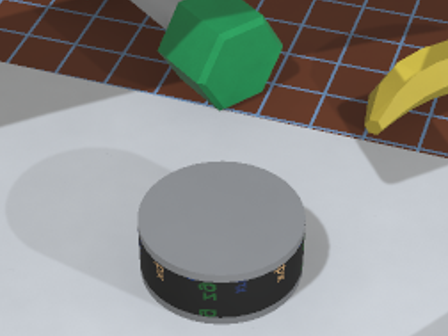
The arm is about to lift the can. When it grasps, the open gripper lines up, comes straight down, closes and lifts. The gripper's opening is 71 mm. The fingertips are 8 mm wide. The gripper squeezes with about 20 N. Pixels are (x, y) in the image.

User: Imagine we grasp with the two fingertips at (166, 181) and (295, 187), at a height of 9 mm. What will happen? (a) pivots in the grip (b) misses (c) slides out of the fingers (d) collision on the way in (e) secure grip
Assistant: b
